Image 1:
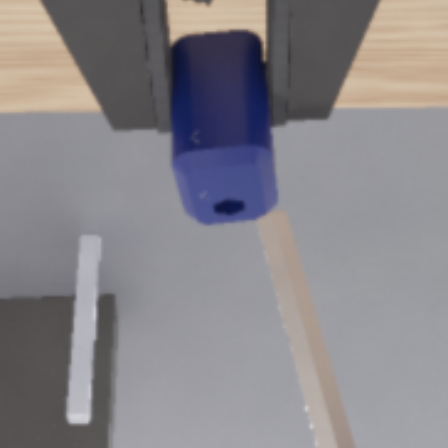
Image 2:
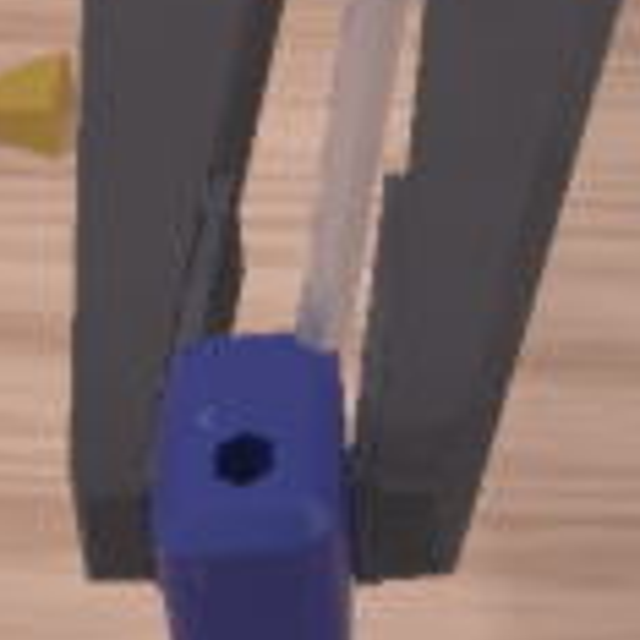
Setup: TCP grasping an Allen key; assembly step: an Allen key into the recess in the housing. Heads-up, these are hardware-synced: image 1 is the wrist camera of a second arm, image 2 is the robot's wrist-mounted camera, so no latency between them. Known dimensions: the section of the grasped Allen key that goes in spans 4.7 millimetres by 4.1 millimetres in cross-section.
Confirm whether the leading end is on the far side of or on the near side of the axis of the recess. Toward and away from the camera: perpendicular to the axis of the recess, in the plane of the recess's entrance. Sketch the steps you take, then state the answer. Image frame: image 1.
Image 1: leading end at (271, 217), recess at (229, 207)
Image 2: leading end at (322, 331), recess at (243, 458)
Let g be the gap along the axis, d the offset away from image 1's camera, and s the offset to the right in image 1
s ≈ 5.8 mm
In image 1 it looks 1.8 mm out along the axis: 0.89 g + 0.46 d - 0.01 s = 1.8
In image 2 it looks 7.9 mm out along the axis: 0.62 g - 0.77 d - 0.16 s = 7.9
Solving: g = 5.7 mm, d = -6.9 mm
Final answer: Near side

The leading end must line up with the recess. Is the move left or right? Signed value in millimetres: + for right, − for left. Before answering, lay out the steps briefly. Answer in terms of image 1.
Leading end at (271, 217), recess at (229, 207)
Gap along the axis ≈ 5.7 mm
Pushed straight in, it lands at (268, 180)
Its miss has a component of 41.0 px right
Scale that way ≈ 7.07 px/mm
Offset = 41.0 / 7.07 = 5.8 mm
Final answer: -5.8

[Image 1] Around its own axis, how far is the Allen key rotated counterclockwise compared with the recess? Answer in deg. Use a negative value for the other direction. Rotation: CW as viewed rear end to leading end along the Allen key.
0

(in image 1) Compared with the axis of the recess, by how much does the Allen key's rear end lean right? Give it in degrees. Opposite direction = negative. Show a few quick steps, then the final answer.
Leading end at (271, 217)
20 mm back along its center line: (312, 362)
If it were straight, that would be at (284, 368)
The difference has a component of 28.6 px right
At about 8.24 px/mm, that's 28.6 / 8.24 = 3.5 mm
Its rear end leans asin(3.5 / 20) = 10° that way, so its leading end points left
Final answer: 10

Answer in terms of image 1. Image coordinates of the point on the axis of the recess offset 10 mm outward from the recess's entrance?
(232, 273)

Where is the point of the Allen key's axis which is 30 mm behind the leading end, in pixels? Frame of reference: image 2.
(370, 42)

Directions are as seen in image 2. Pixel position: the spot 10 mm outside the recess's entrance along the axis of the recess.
(233, 369)

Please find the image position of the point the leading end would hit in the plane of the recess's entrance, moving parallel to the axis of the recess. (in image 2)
(326, 381)

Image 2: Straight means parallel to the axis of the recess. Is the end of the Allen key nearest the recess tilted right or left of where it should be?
left

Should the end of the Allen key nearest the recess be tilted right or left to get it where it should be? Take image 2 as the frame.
right
